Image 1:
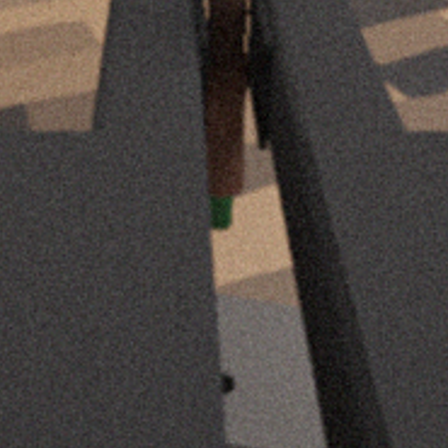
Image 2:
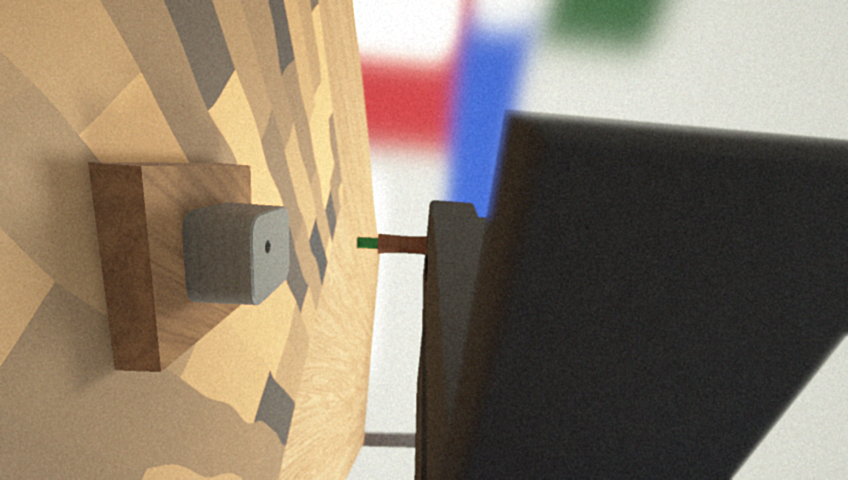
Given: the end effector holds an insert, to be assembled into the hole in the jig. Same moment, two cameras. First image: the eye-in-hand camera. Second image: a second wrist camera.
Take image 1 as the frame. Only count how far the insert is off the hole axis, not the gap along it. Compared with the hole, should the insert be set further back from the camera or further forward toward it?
Further forward

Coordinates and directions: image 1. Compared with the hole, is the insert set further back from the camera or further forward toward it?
Further back

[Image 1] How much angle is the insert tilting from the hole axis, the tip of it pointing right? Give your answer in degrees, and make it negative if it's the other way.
0

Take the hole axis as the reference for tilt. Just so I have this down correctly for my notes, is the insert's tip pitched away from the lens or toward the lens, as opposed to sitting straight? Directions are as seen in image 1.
Toward

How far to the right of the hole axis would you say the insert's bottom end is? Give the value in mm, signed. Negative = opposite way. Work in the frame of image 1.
-1.4

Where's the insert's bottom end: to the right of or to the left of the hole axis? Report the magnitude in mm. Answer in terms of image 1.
Left, 1.4 mm
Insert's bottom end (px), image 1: [219, 223]
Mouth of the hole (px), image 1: [221, 383]
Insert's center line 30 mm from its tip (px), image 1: [225, 57]
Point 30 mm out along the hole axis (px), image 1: [227, 245]
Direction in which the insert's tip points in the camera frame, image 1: [-0.01, 0.93, 0.36]
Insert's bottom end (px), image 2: [356, 242]
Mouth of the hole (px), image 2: [267, 246]
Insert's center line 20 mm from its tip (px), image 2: [411, 244]
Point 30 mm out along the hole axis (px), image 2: [354, 251]
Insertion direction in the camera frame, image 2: [-1.00, -0.06, -0.06]
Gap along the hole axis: 29.9 mm
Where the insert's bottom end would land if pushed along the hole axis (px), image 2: [273, 237]
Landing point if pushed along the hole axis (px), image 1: [214, 358]
